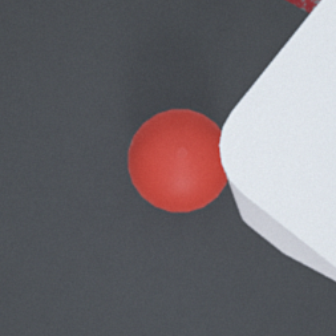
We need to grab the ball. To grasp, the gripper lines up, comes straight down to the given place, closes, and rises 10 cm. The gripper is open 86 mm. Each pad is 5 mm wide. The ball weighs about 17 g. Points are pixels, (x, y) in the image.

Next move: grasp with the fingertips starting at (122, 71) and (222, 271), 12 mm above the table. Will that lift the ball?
Yes
